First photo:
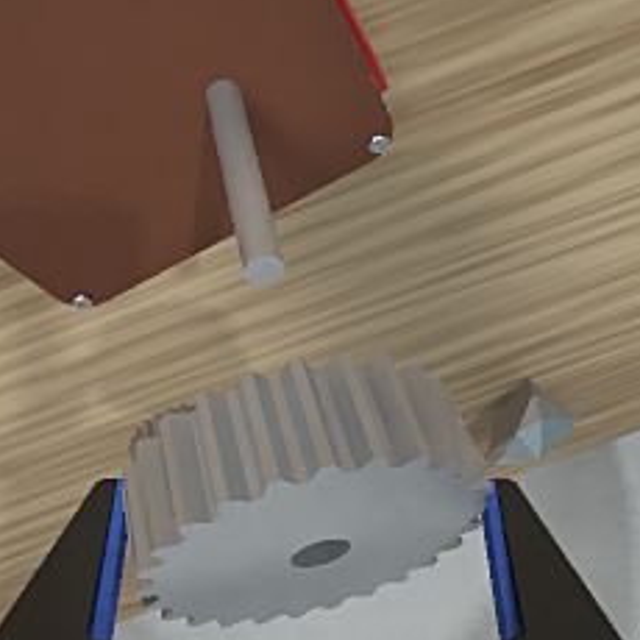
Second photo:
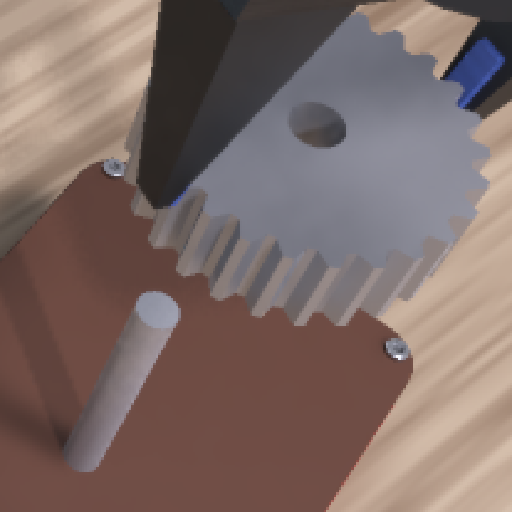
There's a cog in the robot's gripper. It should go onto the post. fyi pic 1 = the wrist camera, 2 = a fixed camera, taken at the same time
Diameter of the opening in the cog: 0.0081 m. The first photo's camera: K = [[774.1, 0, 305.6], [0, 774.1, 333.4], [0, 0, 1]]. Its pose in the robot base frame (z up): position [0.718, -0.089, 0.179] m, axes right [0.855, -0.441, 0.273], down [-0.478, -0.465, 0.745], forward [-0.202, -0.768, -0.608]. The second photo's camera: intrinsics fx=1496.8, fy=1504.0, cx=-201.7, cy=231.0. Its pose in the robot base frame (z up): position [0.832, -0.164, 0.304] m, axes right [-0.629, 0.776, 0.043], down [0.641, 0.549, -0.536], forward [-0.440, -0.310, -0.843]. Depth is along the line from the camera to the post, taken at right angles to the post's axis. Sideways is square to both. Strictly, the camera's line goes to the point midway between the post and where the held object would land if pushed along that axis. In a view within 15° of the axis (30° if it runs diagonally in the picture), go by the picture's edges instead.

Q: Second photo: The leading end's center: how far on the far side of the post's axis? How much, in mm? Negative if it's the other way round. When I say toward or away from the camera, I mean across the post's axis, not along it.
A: -1.7

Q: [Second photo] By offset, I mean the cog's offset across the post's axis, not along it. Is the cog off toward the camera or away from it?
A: toward

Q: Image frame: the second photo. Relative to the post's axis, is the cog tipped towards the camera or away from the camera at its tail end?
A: towards

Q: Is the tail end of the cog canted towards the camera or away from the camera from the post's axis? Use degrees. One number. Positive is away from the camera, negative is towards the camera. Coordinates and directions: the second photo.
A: -3

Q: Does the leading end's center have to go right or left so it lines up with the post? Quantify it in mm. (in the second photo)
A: left, 7.9 mm

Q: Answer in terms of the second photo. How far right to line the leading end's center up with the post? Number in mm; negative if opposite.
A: -7.9

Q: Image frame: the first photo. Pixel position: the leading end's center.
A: (293,457)

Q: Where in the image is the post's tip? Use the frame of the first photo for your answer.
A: (264,270)

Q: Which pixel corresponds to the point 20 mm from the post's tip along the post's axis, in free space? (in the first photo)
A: (285,358)

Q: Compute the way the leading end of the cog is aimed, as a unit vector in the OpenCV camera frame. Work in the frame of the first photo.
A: [-0.25, -0.77, 0.59]

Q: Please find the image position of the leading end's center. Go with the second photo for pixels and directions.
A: (284,186)

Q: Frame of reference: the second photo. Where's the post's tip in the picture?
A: (157,309)

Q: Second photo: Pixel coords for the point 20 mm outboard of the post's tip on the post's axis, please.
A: (193,241)

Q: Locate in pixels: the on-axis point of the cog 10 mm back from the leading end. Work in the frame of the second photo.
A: (306,144)

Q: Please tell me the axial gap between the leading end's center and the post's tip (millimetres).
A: 42.2 mm

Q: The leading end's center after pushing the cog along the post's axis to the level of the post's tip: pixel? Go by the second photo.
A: (196,339)

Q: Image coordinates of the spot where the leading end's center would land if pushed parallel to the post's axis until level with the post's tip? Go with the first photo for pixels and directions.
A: (245,244)
